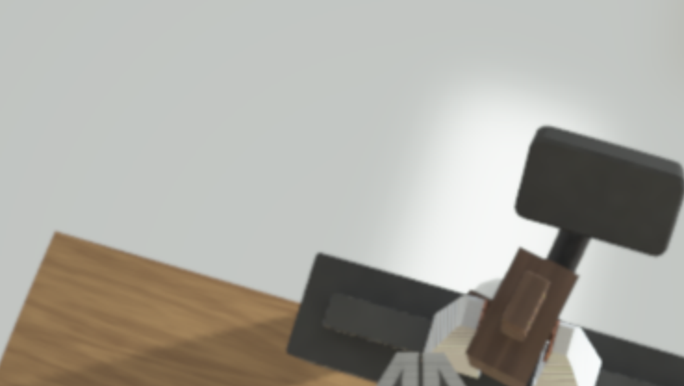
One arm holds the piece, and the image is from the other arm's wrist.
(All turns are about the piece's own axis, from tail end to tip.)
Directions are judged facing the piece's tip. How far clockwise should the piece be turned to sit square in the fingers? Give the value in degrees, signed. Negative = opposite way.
-10.5
